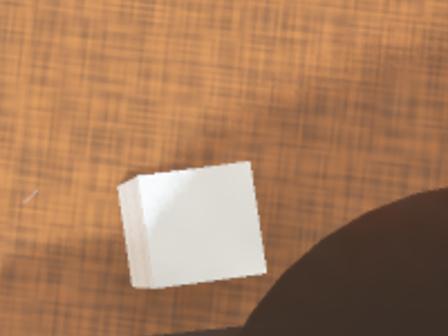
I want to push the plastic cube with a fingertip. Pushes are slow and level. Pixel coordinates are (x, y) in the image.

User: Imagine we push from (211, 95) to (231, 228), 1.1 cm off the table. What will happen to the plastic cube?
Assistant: It slides, and turns clockwise by about 35° (seen from above).
